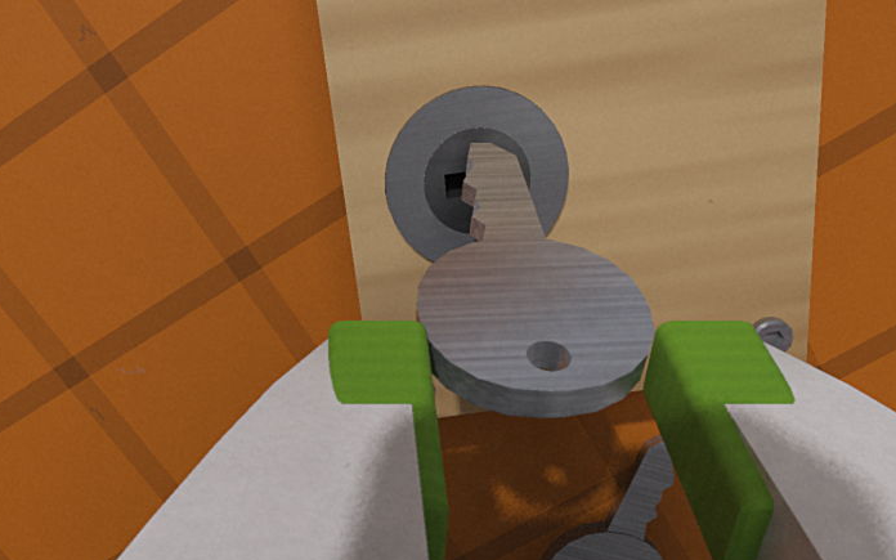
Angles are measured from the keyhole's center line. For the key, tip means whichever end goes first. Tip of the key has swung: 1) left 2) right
1

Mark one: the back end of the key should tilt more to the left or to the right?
left

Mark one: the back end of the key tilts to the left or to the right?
right

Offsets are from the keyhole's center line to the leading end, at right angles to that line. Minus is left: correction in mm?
1 mm

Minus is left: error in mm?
-1 mm

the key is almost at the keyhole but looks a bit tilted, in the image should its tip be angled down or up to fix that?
its tip should be angled down.

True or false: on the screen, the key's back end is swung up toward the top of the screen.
False

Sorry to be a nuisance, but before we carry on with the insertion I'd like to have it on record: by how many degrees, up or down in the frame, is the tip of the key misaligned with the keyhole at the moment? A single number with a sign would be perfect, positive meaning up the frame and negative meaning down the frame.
+20.9°

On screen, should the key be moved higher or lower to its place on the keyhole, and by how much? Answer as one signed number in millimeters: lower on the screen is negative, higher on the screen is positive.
-5 mm

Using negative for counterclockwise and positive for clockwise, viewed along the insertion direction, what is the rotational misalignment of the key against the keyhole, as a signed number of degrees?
+7.8°
